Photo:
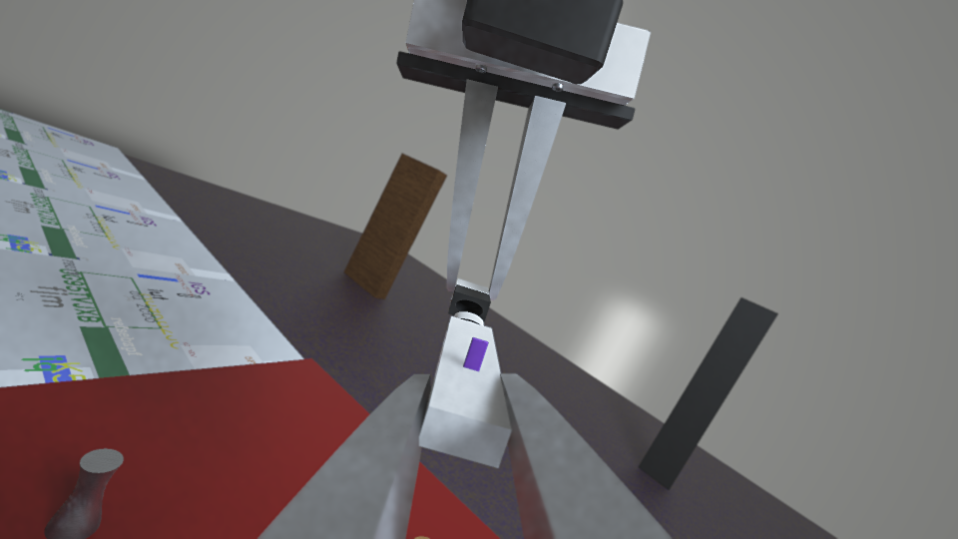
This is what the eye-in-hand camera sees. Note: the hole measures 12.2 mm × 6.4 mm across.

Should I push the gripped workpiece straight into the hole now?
Yes. It's lined up and straight, so slide it straight in.
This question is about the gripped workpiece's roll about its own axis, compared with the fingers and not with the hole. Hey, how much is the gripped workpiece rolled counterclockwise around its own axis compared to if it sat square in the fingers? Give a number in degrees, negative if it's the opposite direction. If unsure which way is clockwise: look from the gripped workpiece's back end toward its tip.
-17.1
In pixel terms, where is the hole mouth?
(469, 308)
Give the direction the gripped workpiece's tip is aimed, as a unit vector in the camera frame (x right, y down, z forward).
[-0.01, -0.15, 0.99]
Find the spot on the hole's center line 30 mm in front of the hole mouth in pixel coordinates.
(468, 328)
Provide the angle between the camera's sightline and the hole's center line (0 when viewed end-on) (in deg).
14.1°
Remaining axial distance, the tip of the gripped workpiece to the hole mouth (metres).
Hard to tell when looking along the axis: roughly 0.003 to 0.021 m. A side view would help.
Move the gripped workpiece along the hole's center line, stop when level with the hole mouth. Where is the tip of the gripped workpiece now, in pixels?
(469, 308)
